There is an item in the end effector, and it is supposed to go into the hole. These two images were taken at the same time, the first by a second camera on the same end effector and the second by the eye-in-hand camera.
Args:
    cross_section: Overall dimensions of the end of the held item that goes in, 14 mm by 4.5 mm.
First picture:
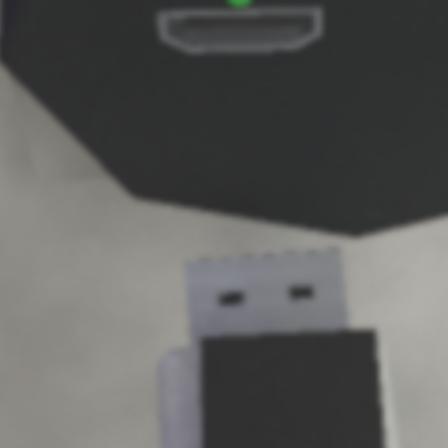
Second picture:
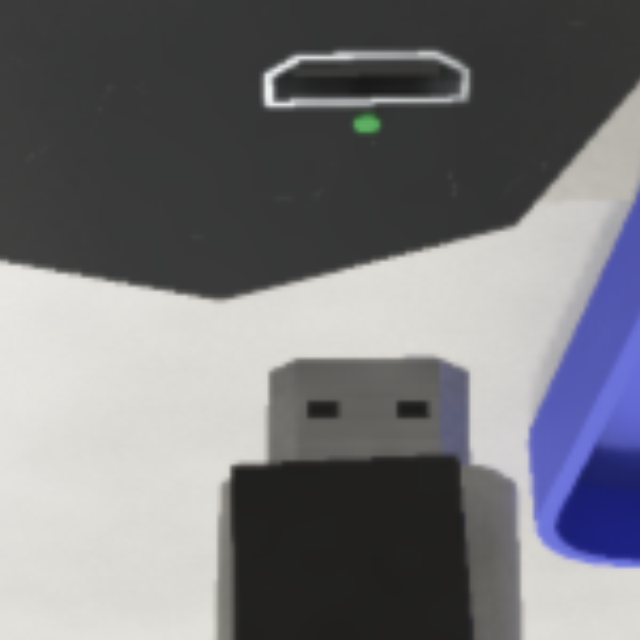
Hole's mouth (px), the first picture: (240, 30)
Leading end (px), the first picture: (263, 265)
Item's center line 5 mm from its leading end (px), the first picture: (267, 314)
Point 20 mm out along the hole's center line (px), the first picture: (248, 208)
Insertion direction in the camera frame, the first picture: [-0.06, -0.91, 0.41]
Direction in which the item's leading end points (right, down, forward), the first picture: [-0.11, -0.91, 0.40]
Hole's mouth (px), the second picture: (367, 78)
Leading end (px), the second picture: (368, 371)
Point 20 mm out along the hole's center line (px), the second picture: (380, 305)
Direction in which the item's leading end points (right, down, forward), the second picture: [-0.01, -0.91, 0.41]
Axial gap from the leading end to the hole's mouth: 25.7 mm
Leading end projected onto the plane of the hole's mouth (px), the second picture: (352, 73)
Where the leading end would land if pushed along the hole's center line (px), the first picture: (253, 34)

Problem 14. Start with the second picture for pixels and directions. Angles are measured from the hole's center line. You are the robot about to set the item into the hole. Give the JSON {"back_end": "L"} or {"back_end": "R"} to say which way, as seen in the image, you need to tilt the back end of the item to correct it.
{"back_end": "R"}

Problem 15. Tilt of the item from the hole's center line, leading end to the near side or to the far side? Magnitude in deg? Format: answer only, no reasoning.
0°

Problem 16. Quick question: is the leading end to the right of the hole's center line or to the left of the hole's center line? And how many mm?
1.1 mm left

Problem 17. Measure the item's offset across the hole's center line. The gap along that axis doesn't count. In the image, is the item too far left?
Yes
